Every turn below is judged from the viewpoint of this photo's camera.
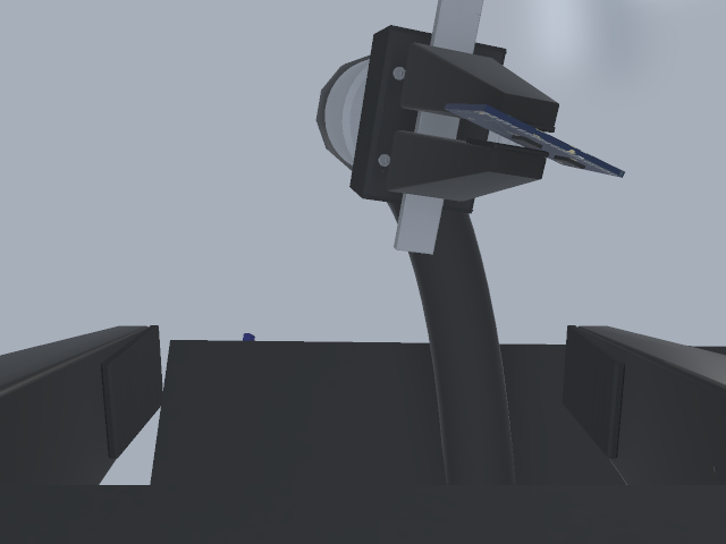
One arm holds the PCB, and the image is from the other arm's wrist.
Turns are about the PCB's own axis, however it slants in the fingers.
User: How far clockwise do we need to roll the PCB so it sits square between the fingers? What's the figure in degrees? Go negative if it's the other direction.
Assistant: -14
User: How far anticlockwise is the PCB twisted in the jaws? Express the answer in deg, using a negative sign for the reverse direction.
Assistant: -14
